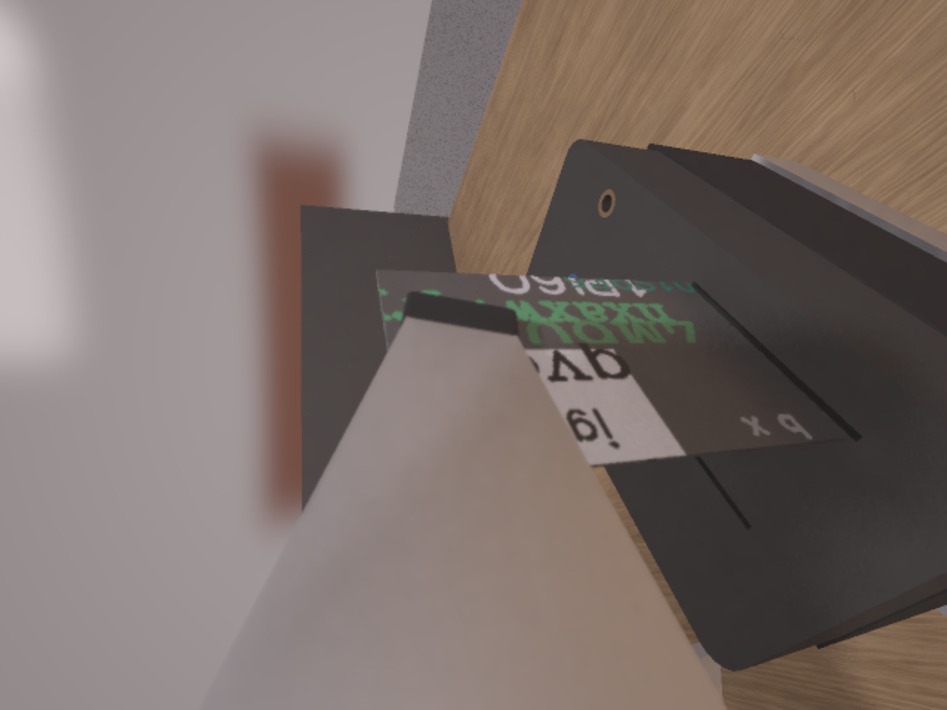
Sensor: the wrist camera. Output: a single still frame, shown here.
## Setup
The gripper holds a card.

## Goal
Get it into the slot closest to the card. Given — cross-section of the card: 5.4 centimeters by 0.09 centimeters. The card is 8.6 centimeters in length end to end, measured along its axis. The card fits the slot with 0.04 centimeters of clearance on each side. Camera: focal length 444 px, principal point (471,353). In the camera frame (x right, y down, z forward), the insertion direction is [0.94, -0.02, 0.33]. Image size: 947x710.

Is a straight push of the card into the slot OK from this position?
Yes. It's lined up and straight, so slide it straight in.

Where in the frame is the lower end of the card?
(752,347)

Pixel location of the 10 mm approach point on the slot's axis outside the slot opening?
(729,348)

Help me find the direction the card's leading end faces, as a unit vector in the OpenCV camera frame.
[0.95, -0.01, 0.30]

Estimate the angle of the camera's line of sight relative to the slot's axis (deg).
38°

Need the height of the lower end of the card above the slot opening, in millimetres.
2.5 mm

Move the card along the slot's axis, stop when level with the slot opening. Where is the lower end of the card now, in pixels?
(760,347)
